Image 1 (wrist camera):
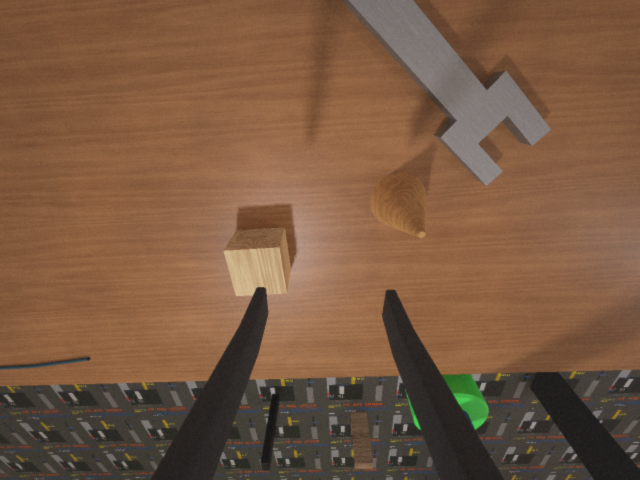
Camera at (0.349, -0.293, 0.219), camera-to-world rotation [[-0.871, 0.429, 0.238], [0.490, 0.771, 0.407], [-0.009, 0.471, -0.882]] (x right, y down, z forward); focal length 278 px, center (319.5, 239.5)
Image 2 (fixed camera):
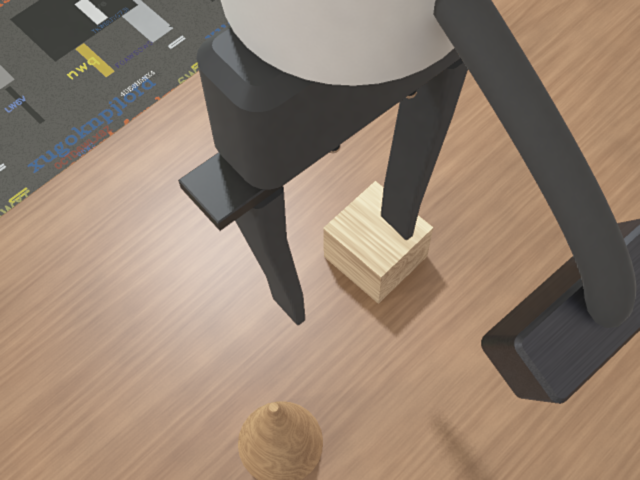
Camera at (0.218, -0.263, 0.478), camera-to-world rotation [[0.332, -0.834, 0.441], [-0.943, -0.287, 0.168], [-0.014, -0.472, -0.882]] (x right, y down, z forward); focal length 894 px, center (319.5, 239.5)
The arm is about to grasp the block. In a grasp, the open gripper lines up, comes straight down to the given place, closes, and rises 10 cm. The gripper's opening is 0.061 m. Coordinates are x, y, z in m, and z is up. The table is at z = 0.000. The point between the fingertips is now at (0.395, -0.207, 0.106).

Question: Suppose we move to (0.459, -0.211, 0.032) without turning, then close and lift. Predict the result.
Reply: It's held firmly, and lifts cleanly.
